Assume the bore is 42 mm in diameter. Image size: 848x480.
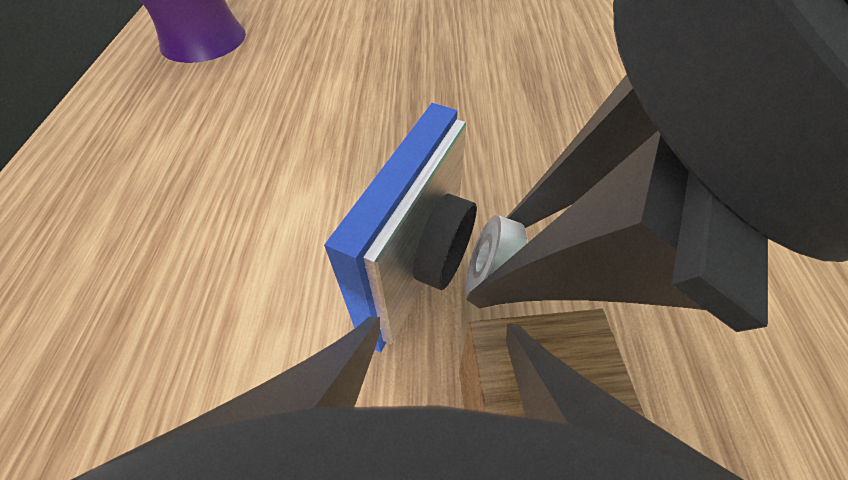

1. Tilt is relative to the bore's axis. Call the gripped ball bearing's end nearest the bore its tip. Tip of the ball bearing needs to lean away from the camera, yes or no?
Yes
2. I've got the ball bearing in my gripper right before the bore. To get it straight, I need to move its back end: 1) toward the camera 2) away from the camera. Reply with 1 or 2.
1
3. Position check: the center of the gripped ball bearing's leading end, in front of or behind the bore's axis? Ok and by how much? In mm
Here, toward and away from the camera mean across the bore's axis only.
Hard to tell from this view: somewhere between 5 mm in front and 7 mm behind. A closer look or another angle would help.
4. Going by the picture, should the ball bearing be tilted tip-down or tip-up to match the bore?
tip-up
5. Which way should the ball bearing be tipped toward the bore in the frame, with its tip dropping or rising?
rising
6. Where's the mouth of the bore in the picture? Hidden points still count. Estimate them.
(459, 247)
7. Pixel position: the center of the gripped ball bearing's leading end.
(482, 255)
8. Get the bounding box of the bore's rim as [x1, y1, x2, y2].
[441, 205, 475, 287]
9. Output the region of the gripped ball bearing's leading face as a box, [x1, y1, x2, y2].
[465, 215, 500, 297]
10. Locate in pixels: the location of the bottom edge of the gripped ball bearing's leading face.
(468, 296)
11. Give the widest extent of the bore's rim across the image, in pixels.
88 px
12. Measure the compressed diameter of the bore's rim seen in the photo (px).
15 px
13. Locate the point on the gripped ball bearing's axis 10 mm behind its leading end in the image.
(501, 262)
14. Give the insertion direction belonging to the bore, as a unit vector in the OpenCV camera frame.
[-0.90, -0.35, 0.26]
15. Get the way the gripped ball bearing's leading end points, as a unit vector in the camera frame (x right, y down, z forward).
[-0.94, -0.31, -0.12]
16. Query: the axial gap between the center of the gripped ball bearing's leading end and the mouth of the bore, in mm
12 mm
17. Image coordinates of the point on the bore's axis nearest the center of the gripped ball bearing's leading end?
(481, 255)
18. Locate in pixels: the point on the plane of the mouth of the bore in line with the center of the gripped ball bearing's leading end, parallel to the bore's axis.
(459, 247)
